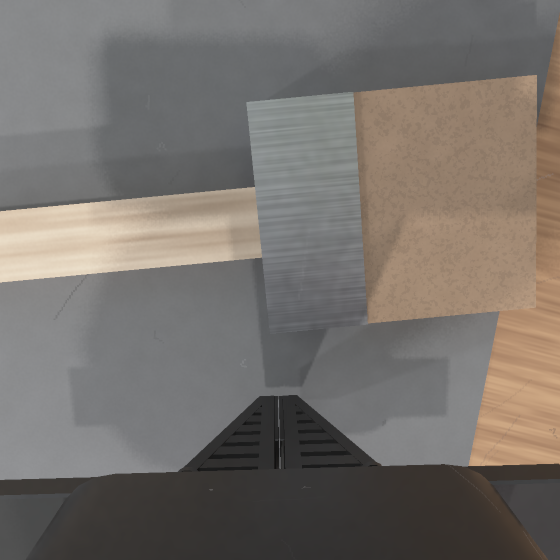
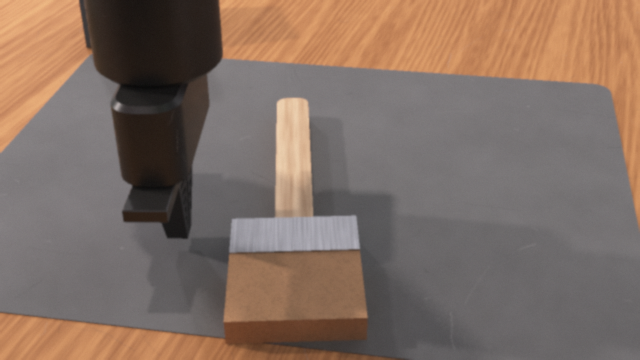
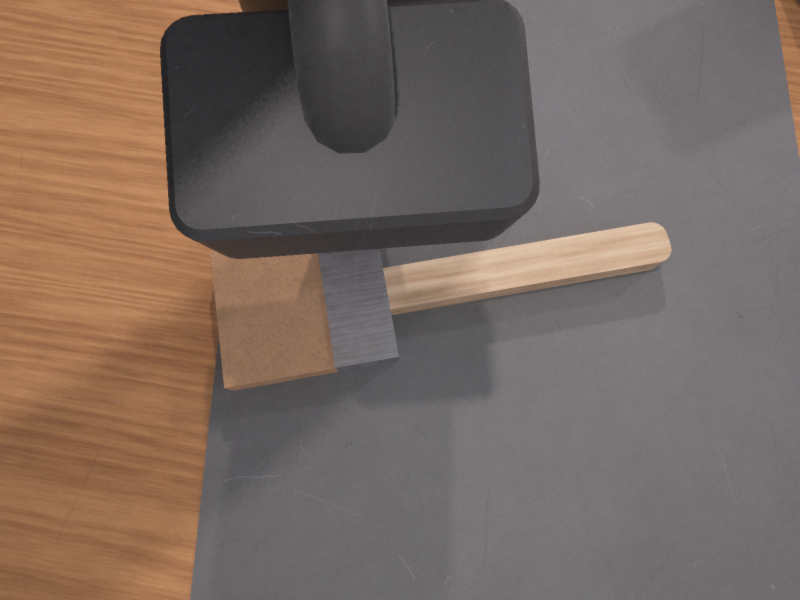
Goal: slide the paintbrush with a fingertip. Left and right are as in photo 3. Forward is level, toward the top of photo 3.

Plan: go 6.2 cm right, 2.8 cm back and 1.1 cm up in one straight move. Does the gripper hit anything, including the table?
No.
